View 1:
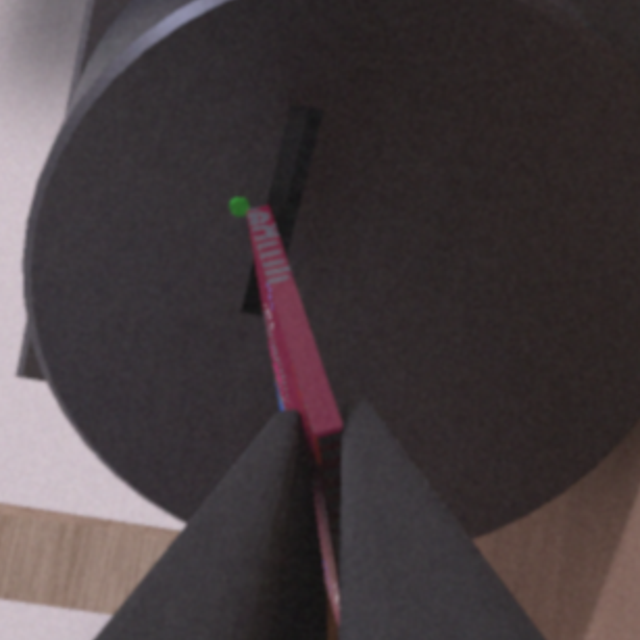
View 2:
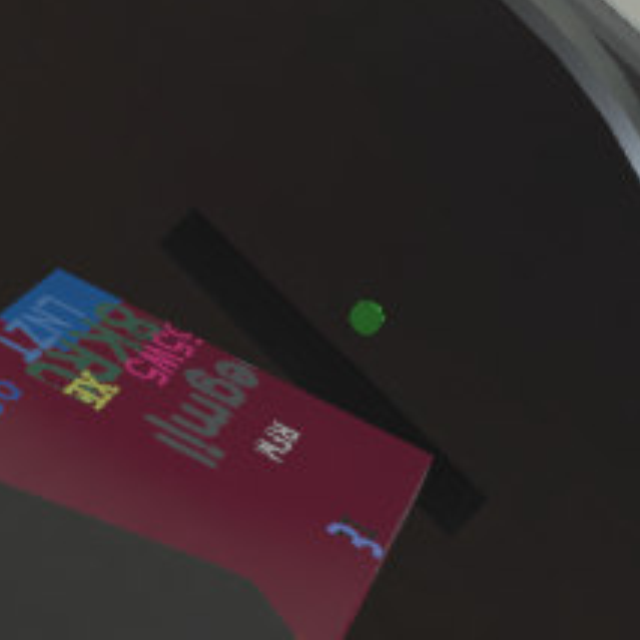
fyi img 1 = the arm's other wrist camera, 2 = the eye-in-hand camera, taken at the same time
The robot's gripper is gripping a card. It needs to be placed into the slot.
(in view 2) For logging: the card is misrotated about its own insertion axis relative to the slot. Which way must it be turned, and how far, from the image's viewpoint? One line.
clockwise 21.0 degrees
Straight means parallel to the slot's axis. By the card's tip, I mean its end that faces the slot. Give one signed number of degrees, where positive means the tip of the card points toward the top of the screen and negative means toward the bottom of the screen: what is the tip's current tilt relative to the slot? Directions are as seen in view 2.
6.9
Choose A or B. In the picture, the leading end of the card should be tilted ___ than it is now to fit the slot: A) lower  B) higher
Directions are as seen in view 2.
A
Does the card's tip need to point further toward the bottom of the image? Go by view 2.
Yes
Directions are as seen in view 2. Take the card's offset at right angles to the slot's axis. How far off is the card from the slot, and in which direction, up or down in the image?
3 mm up
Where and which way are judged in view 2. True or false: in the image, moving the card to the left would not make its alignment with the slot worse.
False
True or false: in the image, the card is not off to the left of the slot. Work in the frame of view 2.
False
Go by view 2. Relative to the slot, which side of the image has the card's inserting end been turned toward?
Right
